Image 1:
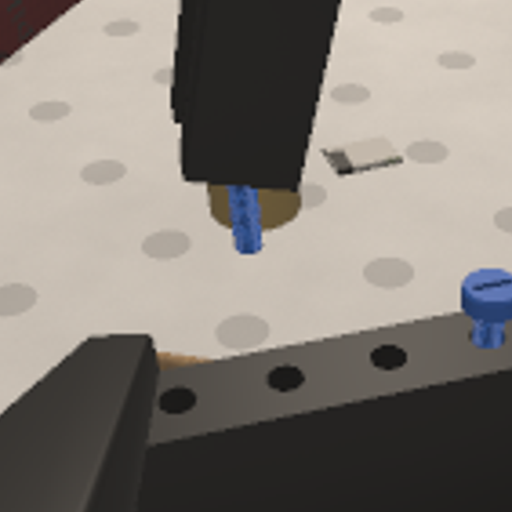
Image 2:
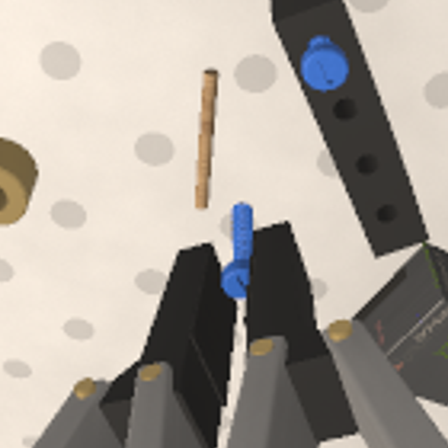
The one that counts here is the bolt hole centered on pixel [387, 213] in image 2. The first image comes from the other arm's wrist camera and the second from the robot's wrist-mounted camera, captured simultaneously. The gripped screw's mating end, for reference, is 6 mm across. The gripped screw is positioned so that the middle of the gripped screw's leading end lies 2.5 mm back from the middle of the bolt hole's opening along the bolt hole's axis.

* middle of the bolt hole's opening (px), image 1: (177, 400)
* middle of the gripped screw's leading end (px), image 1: (248, 247)
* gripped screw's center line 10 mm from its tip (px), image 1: (244, 206)
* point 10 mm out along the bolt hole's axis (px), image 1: (169, 359)
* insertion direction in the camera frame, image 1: [0.00, 0.70, 0.71]
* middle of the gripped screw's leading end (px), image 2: (242, 209)
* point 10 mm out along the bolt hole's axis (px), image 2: (393, 235)
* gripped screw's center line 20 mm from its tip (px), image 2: (243, 255)
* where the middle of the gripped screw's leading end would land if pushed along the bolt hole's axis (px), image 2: (242, 204)
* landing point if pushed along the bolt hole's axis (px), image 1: (249, 256)

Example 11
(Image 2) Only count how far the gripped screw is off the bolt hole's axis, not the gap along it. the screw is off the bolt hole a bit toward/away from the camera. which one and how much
toward, 12.3 mm

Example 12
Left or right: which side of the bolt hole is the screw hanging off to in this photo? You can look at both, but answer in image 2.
left

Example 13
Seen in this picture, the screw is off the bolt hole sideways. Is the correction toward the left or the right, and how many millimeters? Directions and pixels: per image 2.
Toward the right, 42.6 mm
